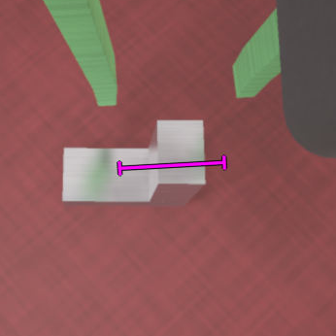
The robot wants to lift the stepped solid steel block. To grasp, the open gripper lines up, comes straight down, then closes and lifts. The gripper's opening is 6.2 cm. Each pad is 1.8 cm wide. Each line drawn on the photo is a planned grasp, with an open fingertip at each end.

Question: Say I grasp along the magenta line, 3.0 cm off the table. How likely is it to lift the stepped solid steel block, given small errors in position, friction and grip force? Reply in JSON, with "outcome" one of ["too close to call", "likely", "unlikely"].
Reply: {"outcome": "likely"}
